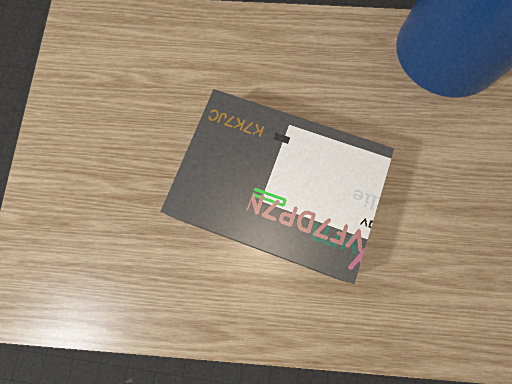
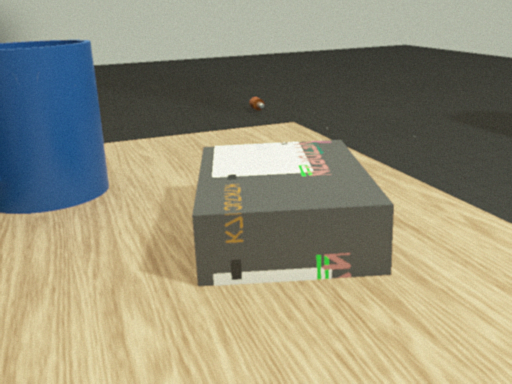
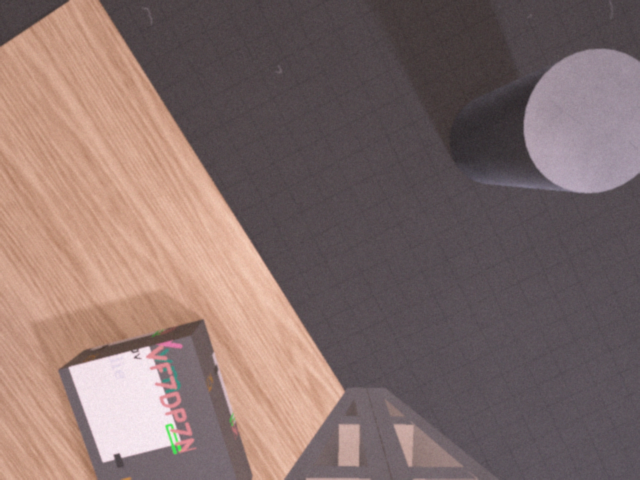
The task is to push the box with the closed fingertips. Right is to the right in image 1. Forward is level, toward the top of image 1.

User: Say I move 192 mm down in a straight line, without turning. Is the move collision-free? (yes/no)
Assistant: yes
